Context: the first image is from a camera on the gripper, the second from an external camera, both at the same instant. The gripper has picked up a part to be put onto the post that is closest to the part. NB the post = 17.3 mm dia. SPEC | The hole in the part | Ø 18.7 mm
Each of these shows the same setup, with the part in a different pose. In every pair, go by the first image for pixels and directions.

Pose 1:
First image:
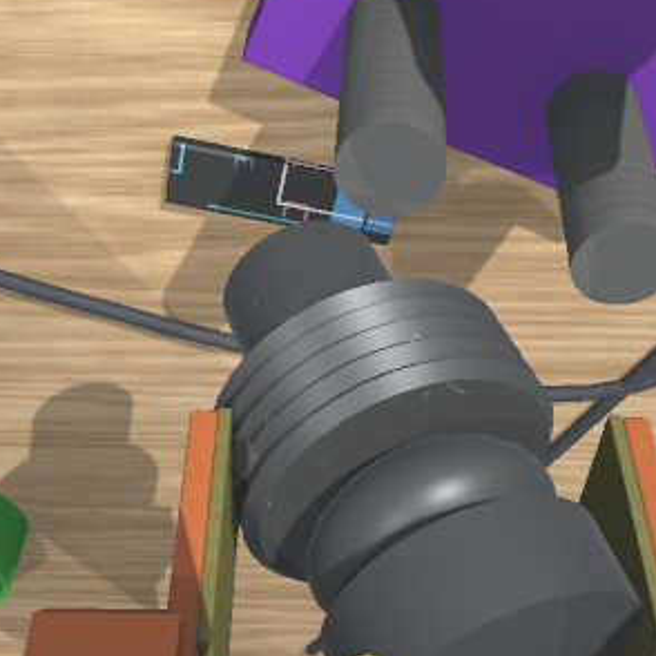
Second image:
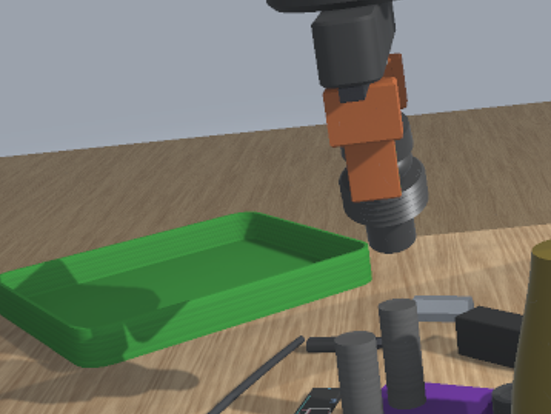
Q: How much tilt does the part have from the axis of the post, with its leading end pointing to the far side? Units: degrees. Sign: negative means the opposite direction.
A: -1

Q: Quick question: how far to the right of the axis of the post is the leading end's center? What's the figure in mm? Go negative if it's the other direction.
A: -11.7
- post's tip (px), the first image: [389, 171]
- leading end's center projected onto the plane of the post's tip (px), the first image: [313, 167]

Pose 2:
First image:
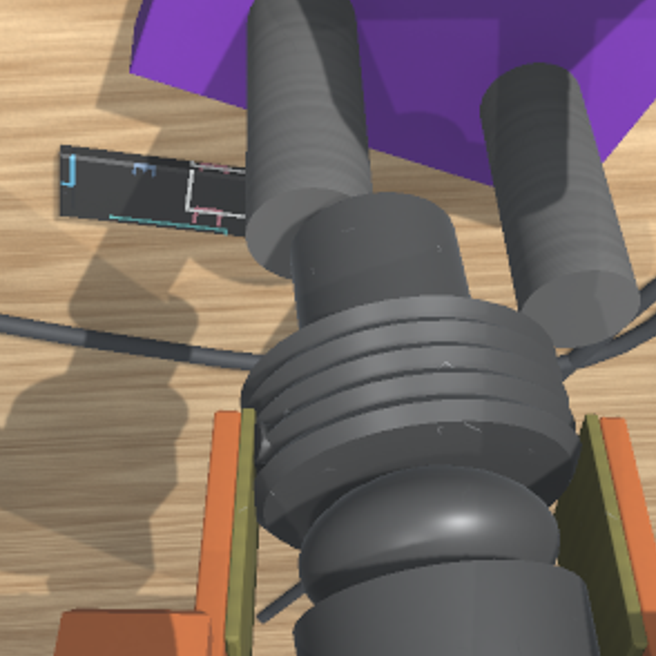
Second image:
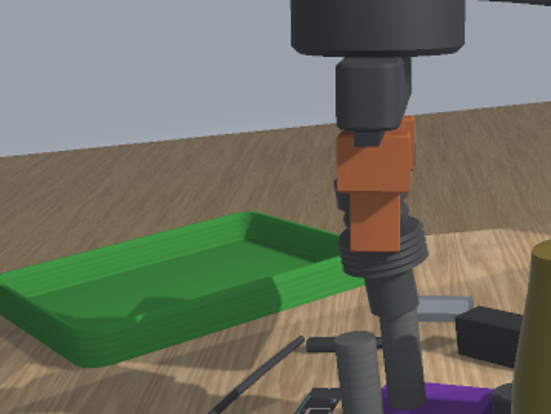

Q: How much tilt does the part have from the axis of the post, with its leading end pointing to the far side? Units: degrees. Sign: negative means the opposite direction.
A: -5

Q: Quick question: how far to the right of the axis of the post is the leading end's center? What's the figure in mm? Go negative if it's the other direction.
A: +7.9
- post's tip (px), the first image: [311, 236]
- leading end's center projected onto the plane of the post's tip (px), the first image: [371, 238]

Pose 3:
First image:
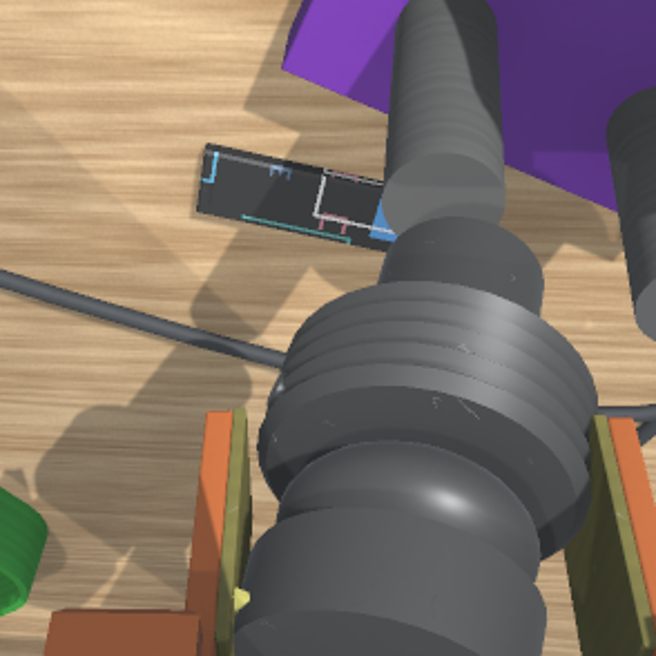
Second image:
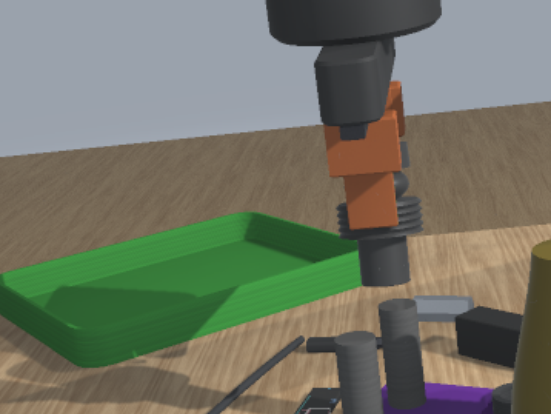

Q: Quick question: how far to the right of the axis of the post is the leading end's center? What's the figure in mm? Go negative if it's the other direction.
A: +2.7
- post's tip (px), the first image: [443, 204]
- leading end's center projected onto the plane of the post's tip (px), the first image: [462, 226]

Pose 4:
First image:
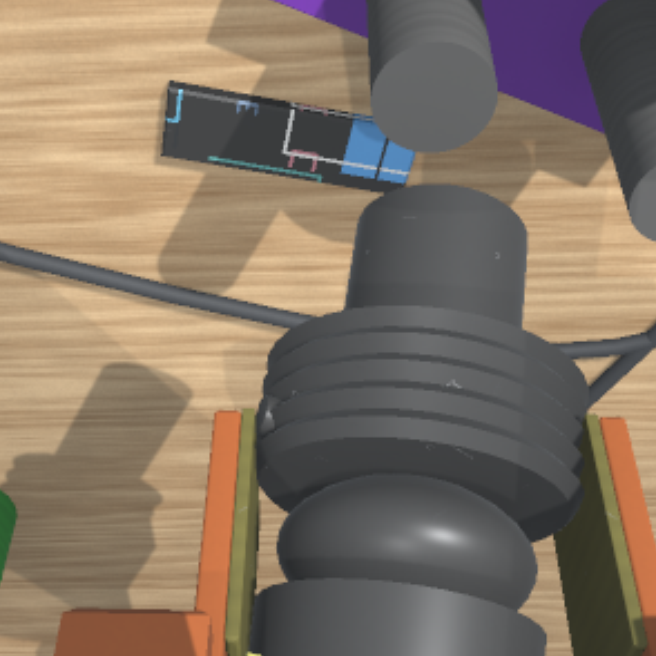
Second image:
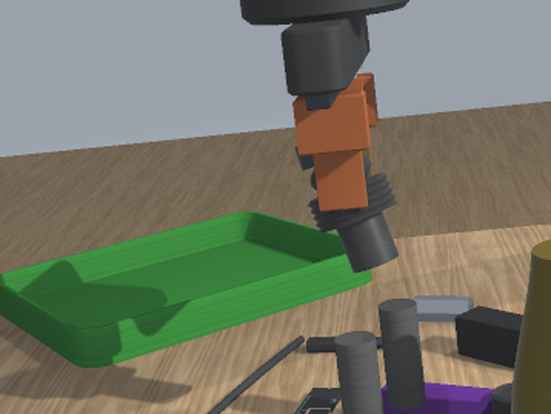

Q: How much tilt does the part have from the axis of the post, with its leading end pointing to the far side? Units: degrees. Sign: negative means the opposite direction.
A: -14

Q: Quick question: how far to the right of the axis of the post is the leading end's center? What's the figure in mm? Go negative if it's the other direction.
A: -1.0
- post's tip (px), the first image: [434, 99]
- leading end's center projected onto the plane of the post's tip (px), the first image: [431, 145]

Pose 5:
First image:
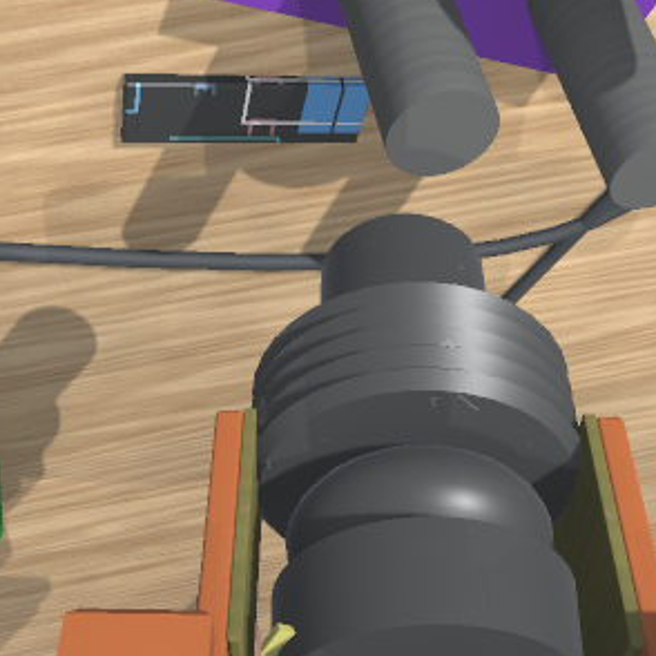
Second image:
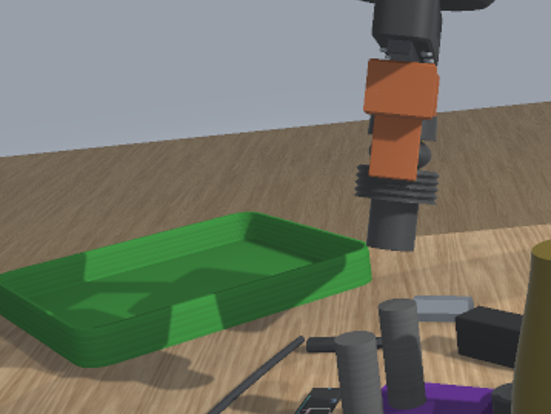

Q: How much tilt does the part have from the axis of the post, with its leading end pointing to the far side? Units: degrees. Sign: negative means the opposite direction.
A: +14

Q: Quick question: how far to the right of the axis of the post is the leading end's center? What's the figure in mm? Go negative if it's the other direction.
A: -11.6
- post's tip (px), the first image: [442, 135]
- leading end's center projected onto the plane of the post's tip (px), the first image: [364, 152]
